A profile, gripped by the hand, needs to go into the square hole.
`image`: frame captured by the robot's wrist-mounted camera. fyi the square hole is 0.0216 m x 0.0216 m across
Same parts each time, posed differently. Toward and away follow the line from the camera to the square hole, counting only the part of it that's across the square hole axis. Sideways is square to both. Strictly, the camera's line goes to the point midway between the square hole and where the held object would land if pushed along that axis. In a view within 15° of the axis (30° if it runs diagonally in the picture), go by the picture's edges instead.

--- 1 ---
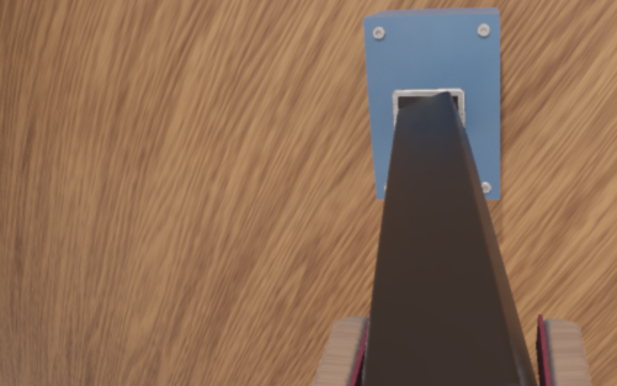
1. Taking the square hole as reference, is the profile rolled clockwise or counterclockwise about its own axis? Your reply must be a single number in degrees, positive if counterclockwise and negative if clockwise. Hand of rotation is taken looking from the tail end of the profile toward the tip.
19
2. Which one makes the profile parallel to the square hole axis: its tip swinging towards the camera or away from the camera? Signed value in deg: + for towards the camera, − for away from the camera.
2
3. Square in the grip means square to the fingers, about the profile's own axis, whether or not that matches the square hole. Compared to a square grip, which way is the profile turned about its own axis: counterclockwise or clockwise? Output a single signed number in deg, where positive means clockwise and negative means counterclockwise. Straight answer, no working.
-19
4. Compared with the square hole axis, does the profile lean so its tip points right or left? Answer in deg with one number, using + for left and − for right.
7
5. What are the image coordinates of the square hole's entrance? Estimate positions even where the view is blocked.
(428, 125)
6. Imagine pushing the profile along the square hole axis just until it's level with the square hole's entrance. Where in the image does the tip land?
(433, 123)

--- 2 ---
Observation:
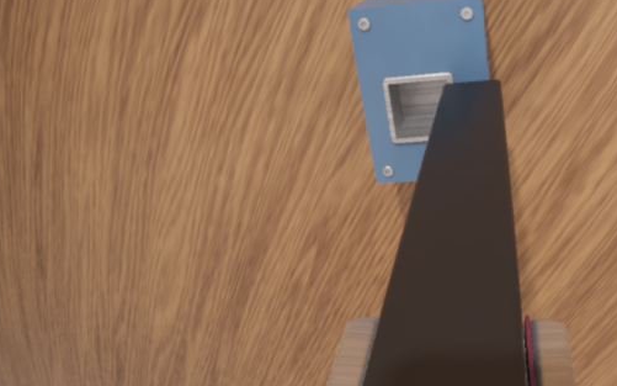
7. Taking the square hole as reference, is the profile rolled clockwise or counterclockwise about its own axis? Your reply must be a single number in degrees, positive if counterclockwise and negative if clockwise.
0
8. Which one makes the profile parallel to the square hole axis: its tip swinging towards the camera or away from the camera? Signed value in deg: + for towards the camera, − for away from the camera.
2
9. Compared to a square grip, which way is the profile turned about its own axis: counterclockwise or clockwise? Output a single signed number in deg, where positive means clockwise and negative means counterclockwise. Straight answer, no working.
-4
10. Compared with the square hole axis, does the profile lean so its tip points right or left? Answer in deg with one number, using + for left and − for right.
-1
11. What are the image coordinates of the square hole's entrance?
(420, 109)
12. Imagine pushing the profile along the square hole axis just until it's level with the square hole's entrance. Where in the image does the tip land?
(474, 102)

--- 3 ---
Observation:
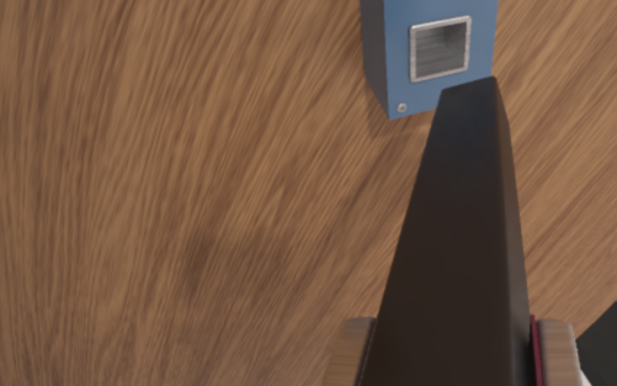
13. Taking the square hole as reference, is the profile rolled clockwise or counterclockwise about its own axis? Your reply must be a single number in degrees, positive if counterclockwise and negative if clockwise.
15
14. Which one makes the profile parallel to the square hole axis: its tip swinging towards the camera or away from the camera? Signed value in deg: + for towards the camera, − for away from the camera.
33
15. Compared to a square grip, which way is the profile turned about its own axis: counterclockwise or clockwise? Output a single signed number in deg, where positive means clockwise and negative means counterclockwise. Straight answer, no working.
-15
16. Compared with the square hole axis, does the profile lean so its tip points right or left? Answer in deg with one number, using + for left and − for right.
-11
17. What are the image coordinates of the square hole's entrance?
(441, 50)
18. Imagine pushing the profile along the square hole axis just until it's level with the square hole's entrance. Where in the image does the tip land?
(435, 59)

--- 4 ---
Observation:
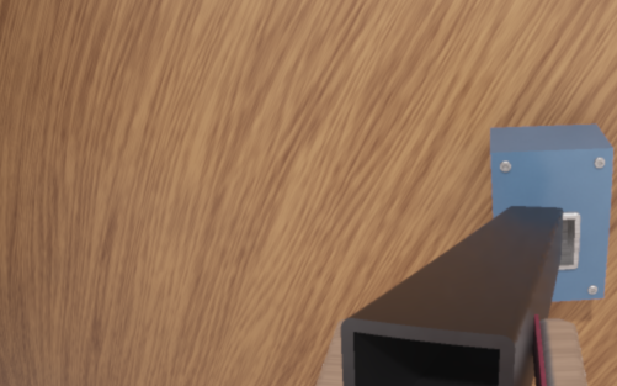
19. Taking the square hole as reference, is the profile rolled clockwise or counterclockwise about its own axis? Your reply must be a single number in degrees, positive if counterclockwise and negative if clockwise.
-2
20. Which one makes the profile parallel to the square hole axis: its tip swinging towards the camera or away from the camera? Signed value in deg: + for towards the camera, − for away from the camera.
21
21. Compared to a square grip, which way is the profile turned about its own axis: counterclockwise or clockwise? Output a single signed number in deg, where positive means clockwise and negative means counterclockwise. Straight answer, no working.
2
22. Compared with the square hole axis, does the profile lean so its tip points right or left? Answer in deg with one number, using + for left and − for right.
-6
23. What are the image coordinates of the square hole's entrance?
(548, 243)
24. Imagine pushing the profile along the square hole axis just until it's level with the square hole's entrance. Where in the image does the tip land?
(531, 214)

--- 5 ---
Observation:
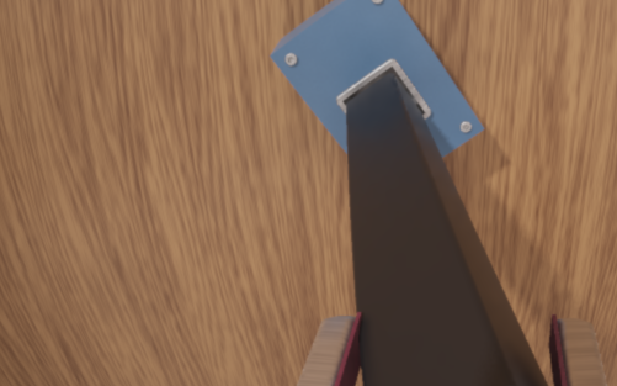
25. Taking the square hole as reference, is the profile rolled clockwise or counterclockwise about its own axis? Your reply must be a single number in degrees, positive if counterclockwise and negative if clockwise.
0
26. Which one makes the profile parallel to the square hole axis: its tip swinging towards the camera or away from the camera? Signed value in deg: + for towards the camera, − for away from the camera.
0
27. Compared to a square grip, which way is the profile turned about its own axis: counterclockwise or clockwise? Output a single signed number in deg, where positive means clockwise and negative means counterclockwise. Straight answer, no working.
-31
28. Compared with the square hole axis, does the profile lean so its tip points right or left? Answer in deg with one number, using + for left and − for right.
0
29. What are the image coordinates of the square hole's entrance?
(384, 107)
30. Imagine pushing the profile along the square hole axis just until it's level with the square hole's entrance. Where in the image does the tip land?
(383, 105)

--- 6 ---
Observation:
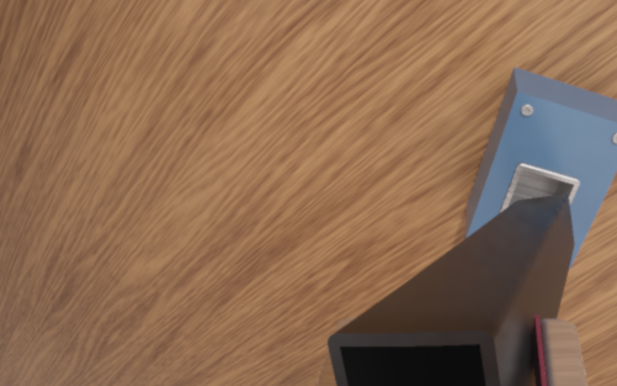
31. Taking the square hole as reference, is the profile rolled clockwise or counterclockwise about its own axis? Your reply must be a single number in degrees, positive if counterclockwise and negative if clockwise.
28
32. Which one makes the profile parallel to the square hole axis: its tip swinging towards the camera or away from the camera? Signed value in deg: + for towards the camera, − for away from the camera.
25
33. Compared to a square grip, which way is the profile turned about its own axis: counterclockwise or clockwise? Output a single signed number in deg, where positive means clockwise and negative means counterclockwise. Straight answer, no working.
-8
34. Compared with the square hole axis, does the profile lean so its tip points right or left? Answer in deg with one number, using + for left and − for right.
-7
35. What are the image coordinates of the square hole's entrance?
(539, 200)
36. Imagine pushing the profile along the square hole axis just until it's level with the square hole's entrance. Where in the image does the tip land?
(540, 200)

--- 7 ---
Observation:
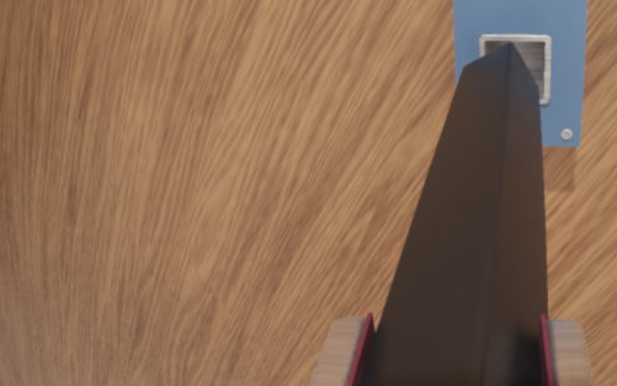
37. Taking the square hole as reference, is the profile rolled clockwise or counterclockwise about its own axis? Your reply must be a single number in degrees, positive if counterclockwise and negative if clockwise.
30
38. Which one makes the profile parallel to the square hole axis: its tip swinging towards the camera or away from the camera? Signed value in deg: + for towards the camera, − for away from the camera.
-4
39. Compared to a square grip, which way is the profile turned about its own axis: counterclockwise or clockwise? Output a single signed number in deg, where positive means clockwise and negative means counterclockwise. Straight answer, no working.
-30
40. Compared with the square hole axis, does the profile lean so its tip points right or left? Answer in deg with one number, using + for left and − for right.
1
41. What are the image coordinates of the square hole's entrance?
(514, 70)
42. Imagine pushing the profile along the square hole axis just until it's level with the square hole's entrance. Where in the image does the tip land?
(502, 70)

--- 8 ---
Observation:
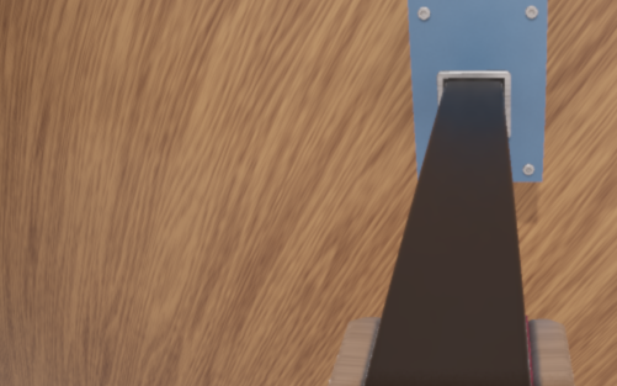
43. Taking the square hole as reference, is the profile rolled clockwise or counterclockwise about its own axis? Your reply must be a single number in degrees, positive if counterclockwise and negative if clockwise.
0
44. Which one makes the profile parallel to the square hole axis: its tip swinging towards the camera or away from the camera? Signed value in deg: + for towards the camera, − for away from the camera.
0
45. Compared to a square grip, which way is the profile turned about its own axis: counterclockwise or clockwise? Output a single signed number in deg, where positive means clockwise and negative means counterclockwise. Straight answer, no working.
0
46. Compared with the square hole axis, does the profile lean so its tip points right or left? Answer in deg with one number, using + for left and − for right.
0
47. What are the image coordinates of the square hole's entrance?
(474, 107)
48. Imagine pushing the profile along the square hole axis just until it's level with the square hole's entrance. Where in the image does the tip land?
(474, 107)
